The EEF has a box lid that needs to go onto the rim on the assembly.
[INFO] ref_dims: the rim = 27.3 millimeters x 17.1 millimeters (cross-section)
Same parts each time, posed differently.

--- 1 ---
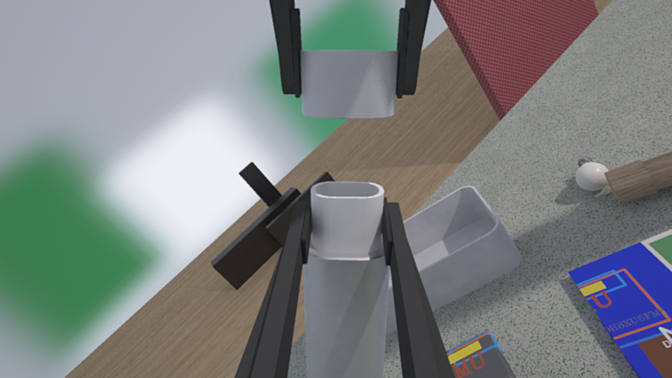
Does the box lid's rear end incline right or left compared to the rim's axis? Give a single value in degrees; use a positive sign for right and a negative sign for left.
0
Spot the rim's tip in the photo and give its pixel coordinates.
(347,189)
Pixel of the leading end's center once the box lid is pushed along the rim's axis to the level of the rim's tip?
(347,189)

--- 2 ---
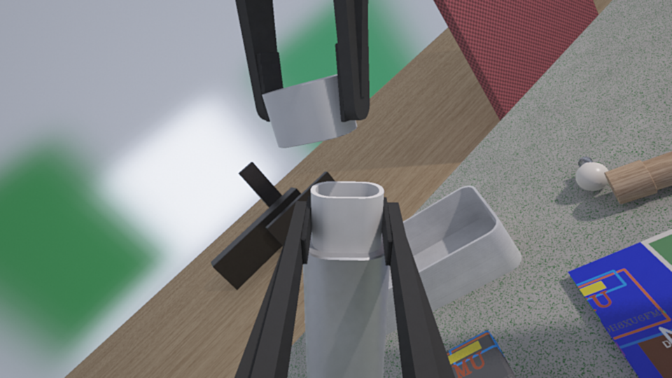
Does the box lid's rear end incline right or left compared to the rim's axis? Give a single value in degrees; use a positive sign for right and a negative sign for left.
-14
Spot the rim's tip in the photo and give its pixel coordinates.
(347,189)
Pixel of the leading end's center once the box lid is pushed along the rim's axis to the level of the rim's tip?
(318,178)

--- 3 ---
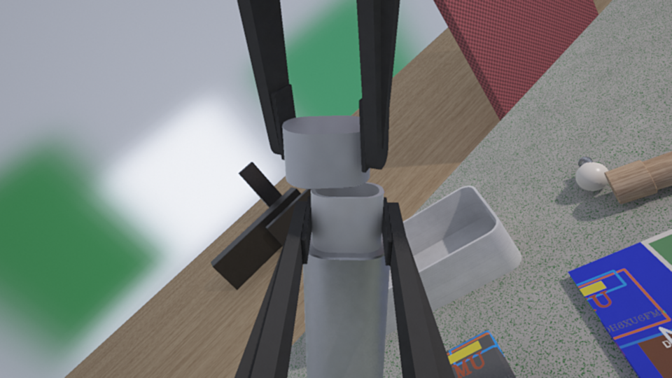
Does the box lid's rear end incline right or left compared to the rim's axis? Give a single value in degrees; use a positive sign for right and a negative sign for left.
0
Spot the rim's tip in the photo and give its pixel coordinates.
(347,189)
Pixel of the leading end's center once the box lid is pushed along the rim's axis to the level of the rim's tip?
(327,185)

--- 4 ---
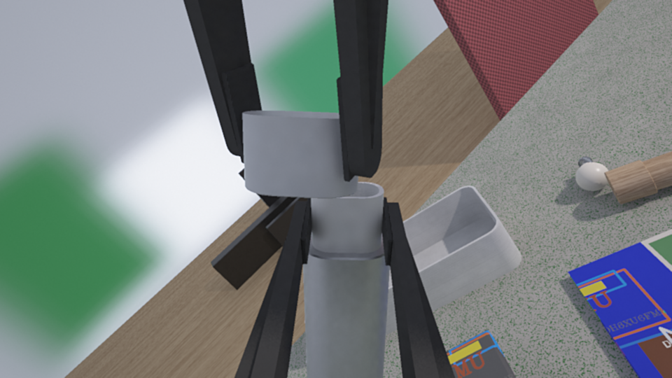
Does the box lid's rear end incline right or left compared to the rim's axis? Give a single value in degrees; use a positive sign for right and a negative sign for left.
2
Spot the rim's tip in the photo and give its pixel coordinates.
(347,189)
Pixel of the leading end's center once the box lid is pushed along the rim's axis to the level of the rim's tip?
(303,226)
